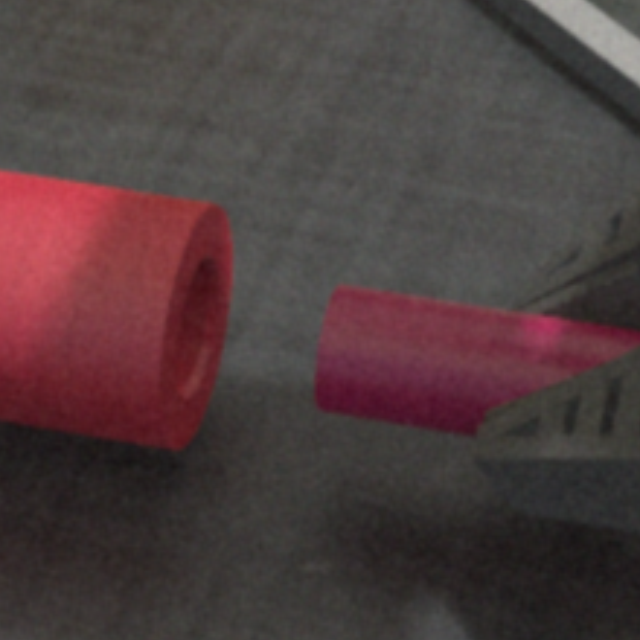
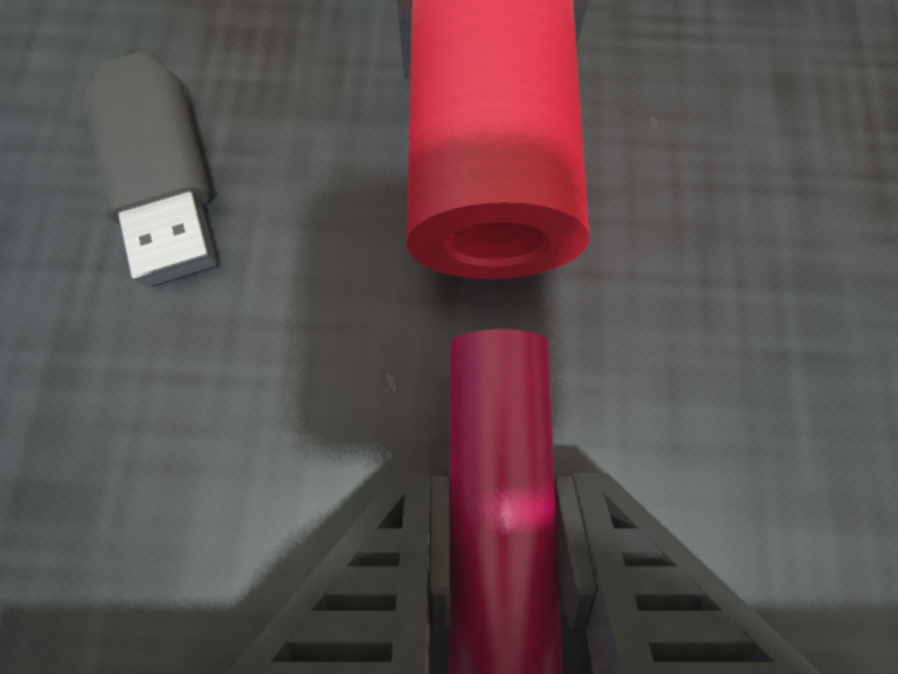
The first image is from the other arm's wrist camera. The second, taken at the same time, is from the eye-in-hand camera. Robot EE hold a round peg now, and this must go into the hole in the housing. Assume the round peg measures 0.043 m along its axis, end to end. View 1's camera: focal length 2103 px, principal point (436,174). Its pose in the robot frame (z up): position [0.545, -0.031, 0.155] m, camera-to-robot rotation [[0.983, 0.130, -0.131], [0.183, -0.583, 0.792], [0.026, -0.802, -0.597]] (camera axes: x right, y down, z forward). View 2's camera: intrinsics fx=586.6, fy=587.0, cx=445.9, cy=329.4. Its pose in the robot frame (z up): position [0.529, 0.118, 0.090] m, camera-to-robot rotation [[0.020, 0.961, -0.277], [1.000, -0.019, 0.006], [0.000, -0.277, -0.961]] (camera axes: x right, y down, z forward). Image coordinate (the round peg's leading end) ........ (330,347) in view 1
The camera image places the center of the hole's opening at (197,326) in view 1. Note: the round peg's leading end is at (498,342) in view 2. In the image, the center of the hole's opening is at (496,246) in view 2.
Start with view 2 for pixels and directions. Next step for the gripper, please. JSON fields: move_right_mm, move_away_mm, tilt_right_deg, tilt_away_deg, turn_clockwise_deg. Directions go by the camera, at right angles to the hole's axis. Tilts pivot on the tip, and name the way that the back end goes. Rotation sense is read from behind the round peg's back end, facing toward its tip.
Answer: {"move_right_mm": 0.0, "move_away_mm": 0.0, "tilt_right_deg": 0, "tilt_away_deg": 0, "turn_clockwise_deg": 0}
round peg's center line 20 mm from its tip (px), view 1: (524,379)
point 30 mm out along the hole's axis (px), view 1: (485,372)
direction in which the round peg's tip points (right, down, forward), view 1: [-0.98, -0.15, 0.15]
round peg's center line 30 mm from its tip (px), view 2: (503,585)
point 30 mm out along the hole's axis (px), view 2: (501,465)
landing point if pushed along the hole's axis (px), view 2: (496,246)
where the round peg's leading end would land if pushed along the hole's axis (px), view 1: (197,326)
